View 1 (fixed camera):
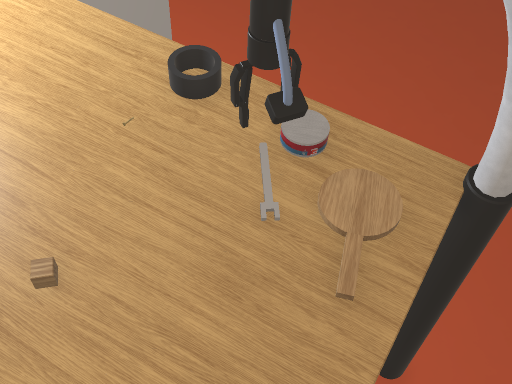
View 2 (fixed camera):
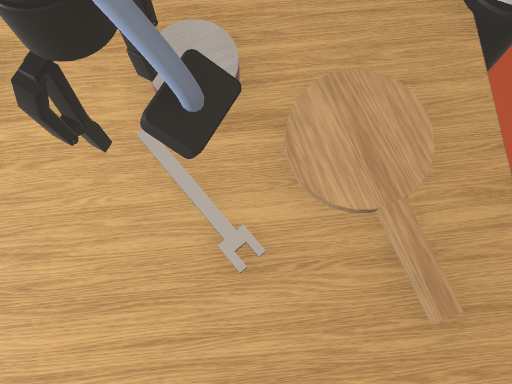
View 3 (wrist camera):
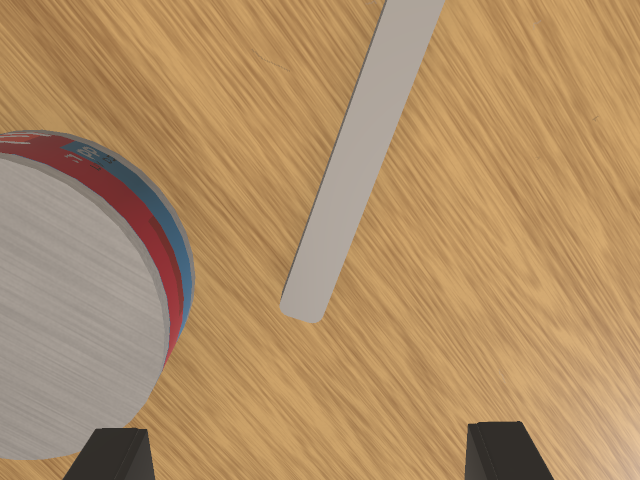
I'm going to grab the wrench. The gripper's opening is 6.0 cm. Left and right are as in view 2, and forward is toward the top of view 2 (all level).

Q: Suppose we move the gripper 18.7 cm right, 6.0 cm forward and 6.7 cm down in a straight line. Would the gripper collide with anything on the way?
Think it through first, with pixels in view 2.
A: Path of the gripper's tip: (125, 107) to (339, 78)
Height above the table: 7.3 cm to 0.6 cm
After 18.4 cm, a finger hits the paddle at (296, 105).
Answer: Yes.
